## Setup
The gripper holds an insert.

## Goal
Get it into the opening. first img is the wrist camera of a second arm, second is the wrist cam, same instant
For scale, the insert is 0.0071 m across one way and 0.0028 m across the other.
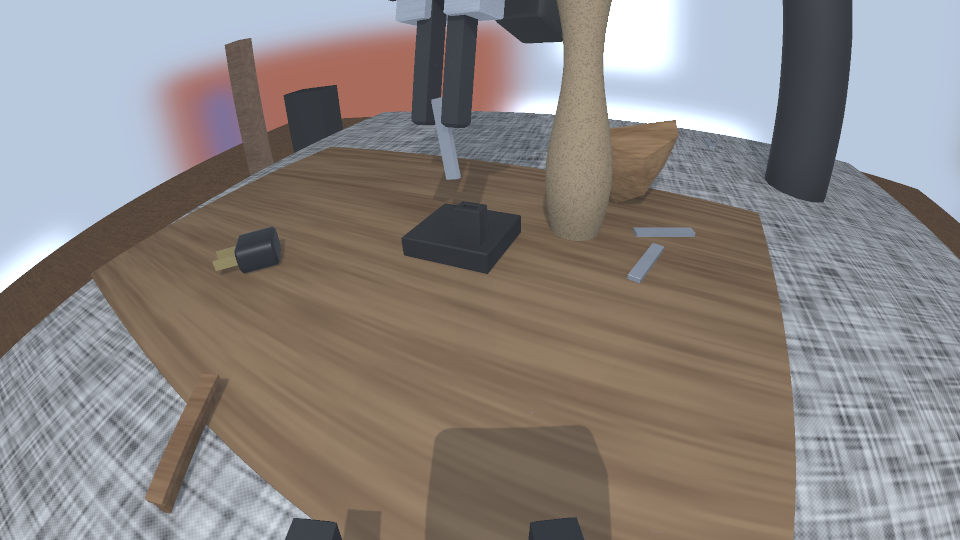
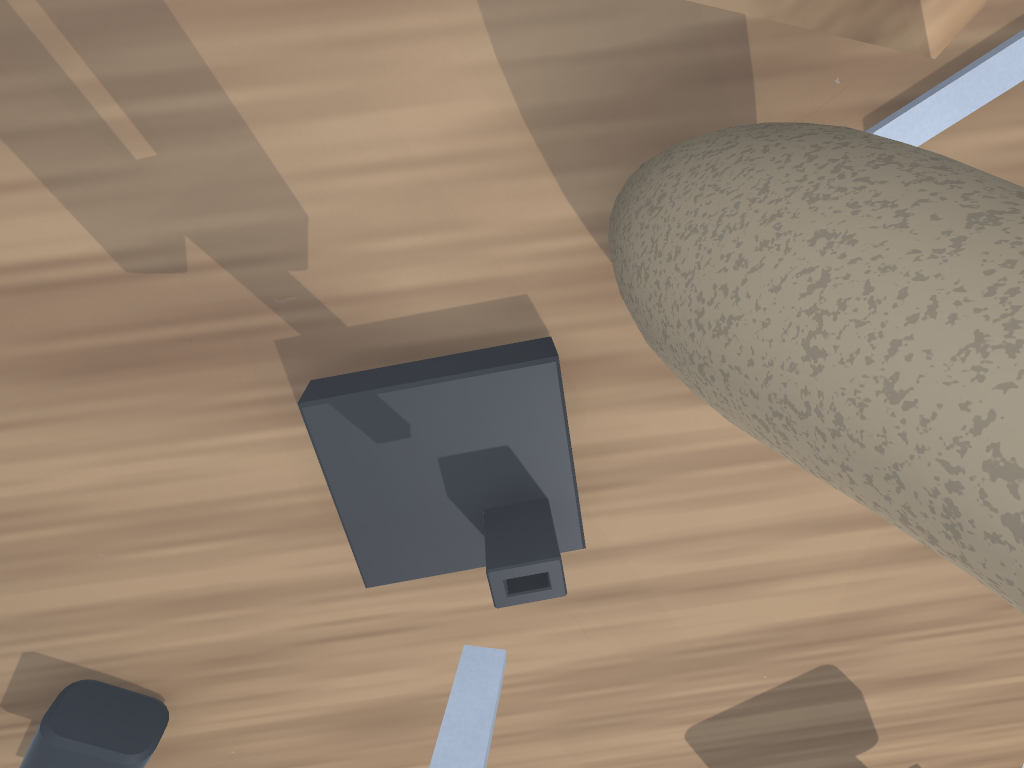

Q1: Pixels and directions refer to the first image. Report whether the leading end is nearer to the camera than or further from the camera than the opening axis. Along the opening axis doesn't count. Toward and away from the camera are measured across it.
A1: further

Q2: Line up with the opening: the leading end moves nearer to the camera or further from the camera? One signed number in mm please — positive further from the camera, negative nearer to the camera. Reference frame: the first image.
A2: -4

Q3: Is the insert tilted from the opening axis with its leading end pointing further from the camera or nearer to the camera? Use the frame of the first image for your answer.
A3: nearer

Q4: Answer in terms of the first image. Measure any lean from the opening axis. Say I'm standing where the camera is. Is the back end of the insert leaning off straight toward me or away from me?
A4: Away

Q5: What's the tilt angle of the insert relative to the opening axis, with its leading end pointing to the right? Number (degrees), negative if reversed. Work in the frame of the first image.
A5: +7

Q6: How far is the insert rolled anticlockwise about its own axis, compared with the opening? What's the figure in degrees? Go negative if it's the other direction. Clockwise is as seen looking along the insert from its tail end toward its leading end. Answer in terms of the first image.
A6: -10

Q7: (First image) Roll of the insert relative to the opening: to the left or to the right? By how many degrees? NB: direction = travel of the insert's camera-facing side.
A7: 10° left

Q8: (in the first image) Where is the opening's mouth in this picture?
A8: [470, 206]

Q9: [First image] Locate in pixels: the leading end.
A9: [453, 178]

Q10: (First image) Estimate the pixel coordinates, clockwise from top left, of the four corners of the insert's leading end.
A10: [446, 179], [450, 178], [460, 177], [457, 179]

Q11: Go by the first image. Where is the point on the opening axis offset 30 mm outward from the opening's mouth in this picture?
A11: [467, 148]

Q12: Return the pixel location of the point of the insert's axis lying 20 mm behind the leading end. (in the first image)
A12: [446, 139]

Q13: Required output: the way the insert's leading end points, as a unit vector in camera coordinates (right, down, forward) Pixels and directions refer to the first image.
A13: [0.17, 0.91, 0.37]

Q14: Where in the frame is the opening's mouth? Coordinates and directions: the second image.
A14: [527, 584]

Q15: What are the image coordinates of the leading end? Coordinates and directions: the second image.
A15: [485, 653]

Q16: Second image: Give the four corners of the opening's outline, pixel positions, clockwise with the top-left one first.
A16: [504, 581], [547, 573], [549, 588], [508, 595]

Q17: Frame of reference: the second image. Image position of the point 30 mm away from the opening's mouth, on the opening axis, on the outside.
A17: [548, 739]

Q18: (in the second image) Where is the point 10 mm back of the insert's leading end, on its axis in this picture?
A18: [473, 704]

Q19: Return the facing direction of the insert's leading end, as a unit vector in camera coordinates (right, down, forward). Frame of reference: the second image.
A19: [0.14, -0.35, 0.93]

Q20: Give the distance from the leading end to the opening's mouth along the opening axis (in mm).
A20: 14

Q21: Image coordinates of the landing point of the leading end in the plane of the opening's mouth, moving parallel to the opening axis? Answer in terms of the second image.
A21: [482, 592]

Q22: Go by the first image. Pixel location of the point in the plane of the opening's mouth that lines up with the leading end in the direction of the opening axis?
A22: [455, 203]

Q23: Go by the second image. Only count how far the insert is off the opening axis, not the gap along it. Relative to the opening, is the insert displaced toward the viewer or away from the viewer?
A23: Away from the viewer

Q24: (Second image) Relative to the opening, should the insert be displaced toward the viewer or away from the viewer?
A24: Toward the viewer
